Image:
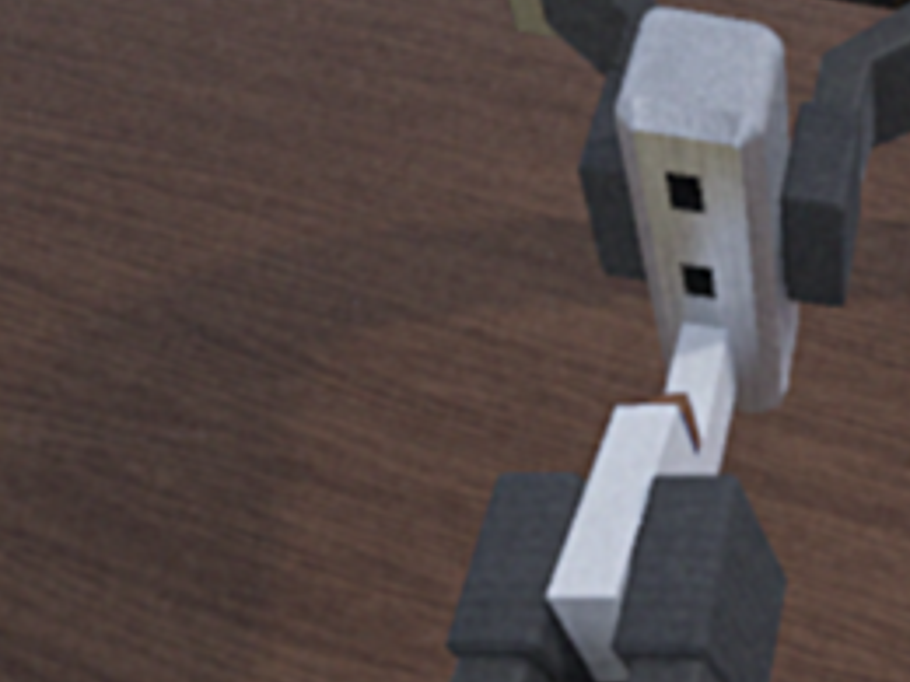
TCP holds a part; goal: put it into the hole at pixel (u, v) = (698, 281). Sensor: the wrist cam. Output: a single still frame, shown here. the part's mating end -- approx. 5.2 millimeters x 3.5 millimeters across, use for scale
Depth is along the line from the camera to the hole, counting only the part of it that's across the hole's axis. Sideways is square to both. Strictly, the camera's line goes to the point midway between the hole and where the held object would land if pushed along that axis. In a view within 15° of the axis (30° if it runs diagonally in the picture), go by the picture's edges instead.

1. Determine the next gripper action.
Swing the part's tail end 3° right and 9° farther from the camera, pivoting on its tip. Twist it 12° clockwise, as seen from its tail end. Shift the part 1 mm left and 16 mm farther from the camera. Then push it straight in.

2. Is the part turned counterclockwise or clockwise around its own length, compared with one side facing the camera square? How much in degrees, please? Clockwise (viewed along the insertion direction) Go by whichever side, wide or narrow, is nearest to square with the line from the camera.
Hard to tell from this view: probably between 11° counterclockwise and 40° counterclockwise. I'd look again from closer, or from another side.

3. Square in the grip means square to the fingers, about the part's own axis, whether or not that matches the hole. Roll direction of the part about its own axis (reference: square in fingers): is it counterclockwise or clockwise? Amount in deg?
Can't tell exactly from this view: probably between 8° clockwise and 20° counterclockwise. A closer look or another angle would help.
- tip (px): (683, 400)
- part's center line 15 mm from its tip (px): (646, 514)
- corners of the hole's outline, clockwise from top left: (679, 262), (713, 267), (717, 299), (684, 295)
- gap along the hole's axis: 28 mm
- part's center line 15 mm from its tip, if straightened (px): (652, 532)
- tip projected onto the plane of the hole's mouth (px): (732, 189)
